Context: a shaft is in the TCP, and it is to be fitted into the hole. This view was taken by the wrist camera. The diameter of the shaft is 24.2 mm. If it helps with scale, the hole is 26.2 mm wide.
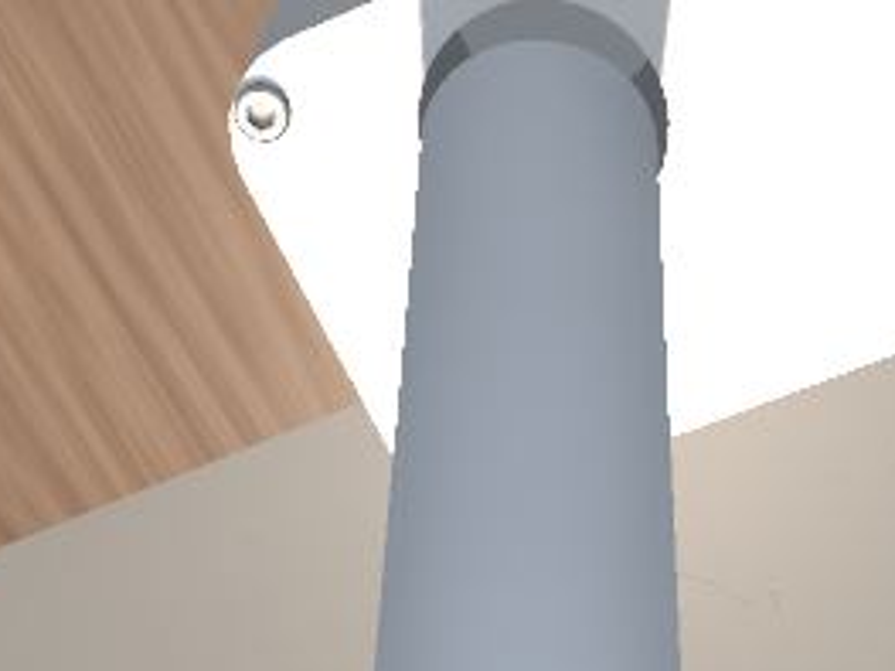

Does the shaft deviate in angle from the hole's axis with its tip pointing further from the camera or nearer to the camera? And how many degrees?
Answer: nearer, 12 degrees
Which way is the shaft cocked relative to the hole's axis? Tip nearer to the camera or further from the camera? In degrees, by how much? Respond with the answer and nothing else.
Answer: nearer, 12 degrees
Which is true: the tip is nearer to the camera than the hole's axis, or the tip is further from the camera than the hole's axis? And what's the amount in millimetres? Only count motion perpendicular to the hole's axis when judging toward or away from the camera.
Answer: further, 0.5 mm
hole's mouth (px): (543, 127)
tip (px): (539, 149)
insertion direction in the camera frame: [0.00, -0.60, 0.80]
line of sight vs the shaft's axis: 32 degrees
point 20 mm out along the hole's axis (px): (534, 200)
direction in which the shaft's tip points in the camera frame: [-0.02, -0.75, 0.66]
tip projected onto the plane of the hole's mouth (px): (541, 132)
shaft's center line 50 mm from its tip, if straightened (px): (512, 362)
